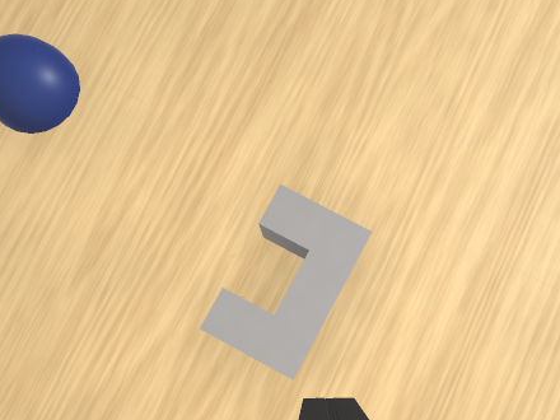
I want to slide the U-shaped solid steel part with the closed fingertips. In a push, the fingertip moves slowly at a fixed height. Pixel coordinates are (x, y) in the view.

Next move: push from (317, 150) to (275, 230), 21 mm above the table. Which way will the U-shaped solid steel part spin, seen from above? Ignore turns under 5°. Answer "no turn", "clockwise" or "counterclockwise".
counterclockwise

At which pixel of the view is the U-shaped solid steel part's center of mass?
(293, 286)
